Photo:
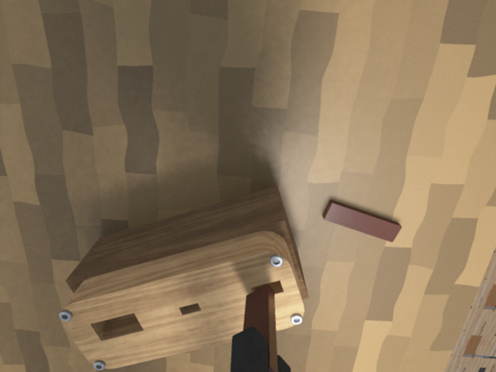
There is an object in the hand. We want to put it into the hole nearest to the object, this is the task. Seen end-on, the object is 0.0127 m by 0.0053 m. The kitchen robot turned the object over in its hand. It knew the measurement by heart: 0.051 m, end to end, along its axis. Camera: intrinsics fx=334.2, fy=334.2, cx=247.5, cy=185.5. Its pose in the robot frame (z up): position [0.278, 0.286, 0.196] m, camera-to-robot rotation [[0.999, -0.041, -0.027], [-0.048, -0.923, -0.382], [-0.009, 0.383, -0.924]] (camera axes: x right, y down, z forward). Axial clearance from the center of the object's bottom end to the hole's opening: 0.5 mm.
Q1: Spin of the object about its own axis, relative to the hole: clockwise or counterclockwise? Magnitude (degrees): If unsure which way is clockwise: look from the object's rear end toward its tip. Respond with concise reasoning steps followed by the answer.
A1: Across its tip, its midline runs from (250, 297) to (269, 287)
Matched to the hole, that would run from (249, 295) to (271, 289)
So it's rolled about 16° counterclockwise
Final answer: 16° counterclockwise

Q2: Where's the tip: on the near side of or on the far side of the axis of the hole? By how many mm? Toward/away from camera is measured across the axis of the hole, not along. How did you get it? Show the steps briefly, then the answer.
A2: Tip at (260, 292), hole at (267, 289)
Gap along the axis ≈ 0.5 mm
Pushed straight in, it lands at (260, 291)
Its miss has a component of 1.7 px to the far side
Scale that way ≈ 1.66 px/mm
Offset = 1.7 / 1.66 = 1.0 mm
Final answer: 1.0 mm to the far side

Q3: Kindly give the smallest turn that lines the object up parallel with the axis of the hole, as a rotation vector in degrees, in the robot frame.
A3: [6, 2, 0]

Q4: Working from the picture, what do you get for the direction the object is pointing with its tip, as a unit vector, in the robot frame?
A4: [0.04, -0.11, -0.99]

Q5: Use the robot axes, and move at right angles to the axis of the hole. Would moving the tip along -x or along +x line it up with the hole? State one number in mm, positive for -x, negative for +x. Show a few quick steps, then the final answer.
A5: Move right ≈ 3.6 mm, along [1.00, 0.01, 0.00]
Move to the far side ≈ -1.0 mm, along [0.01, -1.00, 0.00]
x: 3.6 × 1.0 + -1.0 × 0.01 = 3.6 mm
Final answer: -3.6

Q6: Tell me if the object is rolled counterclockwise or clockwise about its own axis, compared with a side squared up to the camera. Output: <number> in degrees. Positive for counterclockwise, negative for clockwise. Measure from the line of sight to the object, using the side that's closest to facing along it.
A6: 34

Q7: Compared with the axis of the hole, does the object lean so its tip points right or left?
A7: Right

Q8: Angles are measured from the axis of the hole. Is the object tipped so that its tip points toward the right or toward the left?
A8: Its tip points toward the right.

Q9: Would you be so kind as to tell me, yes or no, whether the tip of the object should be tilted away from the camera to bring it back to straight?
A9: No

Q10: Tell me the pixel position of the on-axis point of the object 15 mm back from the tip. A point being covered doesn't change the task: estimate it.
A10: (259, 312)

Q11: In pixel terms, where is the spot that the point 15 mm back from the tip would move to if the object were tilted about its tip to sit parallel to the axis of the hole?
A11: (261, 315)
